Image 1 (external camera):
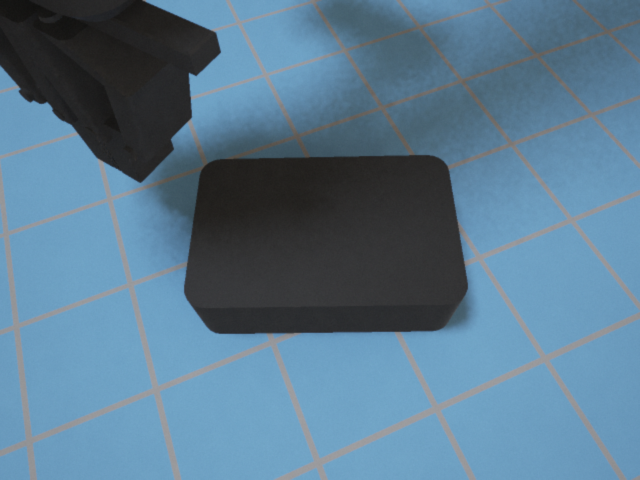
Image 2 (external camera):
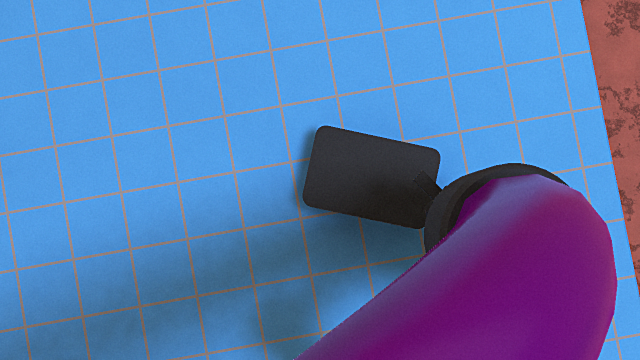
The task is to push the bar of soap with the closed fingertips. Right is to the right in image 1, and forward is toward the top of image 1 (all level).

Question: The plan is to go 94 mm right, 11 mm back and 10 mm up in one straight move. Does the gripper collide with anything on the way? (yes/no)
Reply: no
